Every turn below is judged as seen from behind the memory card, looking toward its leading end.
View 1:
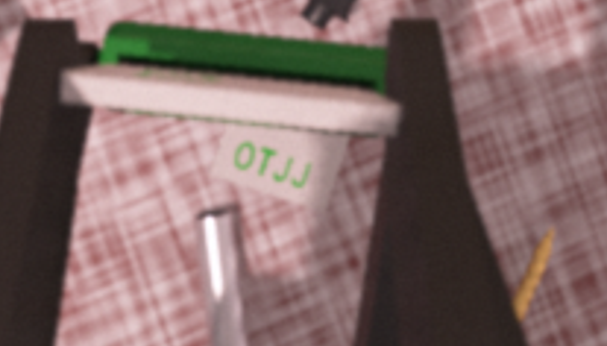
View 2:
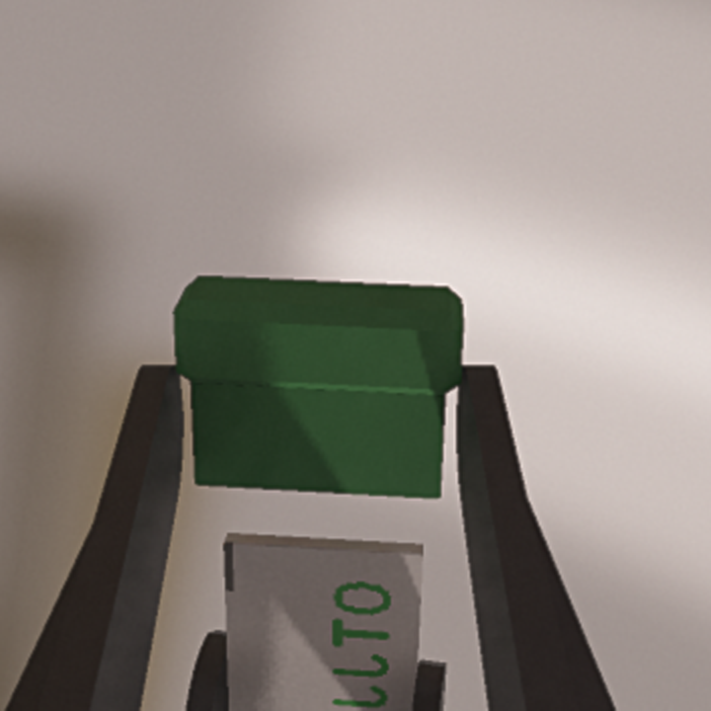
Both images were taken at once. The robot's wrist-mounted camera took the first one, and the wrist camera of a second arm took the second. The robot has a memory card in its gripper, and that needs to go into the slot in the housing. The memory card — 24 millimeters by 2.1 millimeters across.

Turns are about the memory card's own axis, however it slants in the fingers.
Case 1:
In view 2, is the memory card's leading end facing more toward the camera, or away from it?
Toward

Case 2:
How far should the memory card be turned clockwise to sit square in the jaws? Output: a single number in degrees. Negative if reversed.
-6
